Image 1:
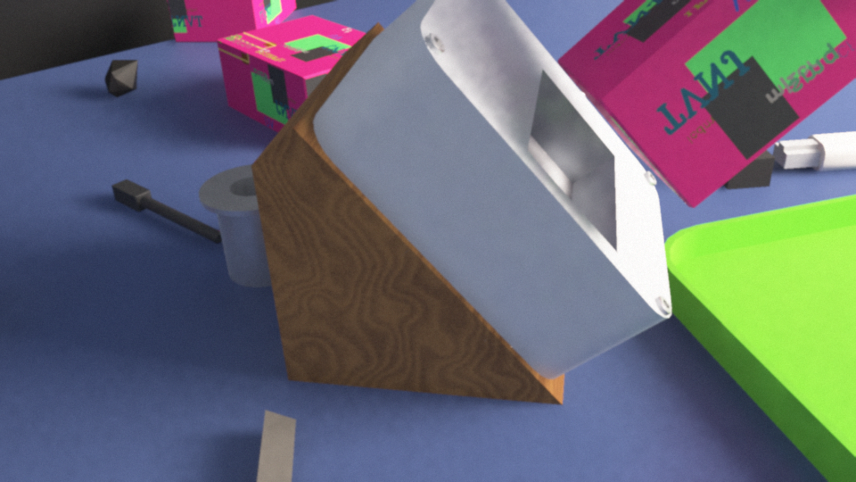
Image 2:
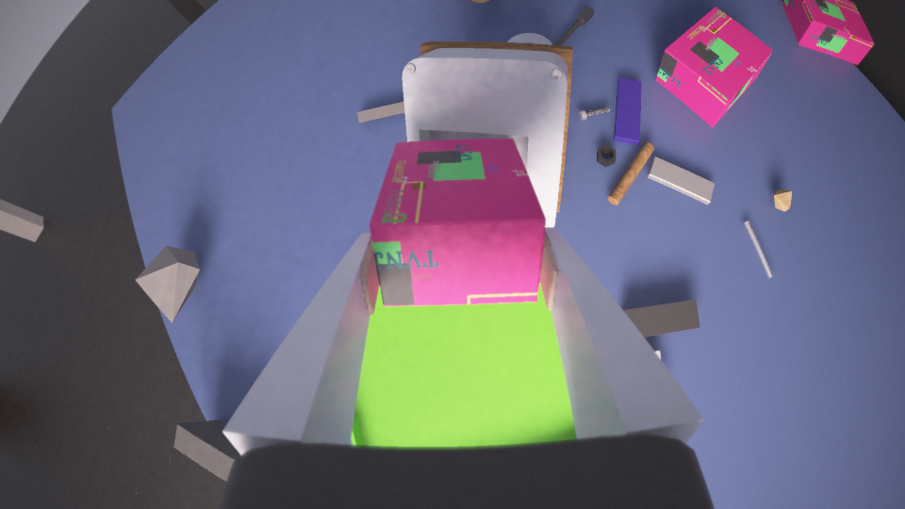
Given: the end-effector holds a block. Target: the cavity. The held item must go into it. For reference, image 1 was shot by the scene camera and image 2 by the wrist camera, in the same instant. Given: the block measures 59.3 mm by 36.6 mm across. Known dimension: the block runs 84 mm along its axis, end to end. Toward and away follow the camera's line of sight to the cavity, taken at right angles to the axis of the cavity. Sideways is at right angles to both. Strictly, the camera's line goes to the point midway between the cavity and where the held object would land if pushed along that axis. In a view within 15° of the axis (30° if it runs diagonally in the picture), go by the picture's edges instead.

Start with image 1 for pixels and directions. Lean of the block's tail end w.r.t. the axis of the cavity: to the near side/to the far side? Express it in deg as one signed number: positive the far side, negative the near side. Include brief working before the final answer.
If it were straight, the block would be seen about 77° from end-on
It's seen about 91° from end-on
Its tail end leans 91 - 77 = 14° to the far side, so its leading end points to the near side
Answer: 14
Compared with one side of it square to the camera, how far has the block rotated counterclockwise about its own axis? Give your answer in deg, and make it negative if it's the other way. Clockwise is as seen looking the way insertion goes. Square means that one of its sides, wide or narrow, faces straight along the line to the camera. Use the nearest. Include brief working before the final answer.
Across its leading end, its midline runs from (576, 81) to (655, 173)
Square to the camera, that would run from (574, 79) to (659, 177)
So it's rolled about 19° counterclockwise
Answer: 19
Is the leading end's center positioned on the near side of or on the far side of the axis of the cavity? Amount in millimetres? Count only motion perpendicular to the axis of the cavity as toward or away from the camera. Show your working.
Image 1: leading end at (616, 128), cavity at (576, 153)
Image 2: leading end at (455, 171), cavity at (472, 164)
Let g be the gap along the axis, d the offset away from image 1's camera, and s the offset downward in image 1
s ≈ 0.6 mm
In image 1 it looks 12.6 mm out along the axis: 0.96 g + 0.27 d = 12.6
In image 2 it looks -5.7 mm across the axis (right is positive): 0.99 d + 0.13 s = -5.7
Solving: g = 14.8 mm, d = -5.8 mm
Answer: 5.8 mm to the near side
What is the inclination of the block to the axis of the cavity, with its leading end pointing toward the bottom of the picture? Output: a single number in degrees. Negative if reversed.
6
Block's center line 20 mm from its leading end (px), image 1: (675, 77)
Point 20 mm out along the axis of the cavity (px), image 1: (635, 112)
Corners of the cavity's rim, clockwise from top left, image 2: (419, 129), (528, 136), (524, 199), (423, 189)
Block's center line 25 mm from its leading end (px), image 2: (456, 192)
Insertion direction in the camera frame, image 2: [0.28, -0.57, 0.77]
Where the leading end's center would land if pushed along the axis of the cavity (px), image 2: (462, 161)
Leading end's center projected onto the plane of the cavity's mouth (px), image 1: (573, 158)
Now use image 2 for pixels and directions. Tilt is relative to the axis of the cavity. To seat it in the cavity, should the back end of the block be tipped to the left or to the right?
left
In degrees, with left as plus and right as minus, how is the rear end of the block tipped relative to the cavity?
-13°
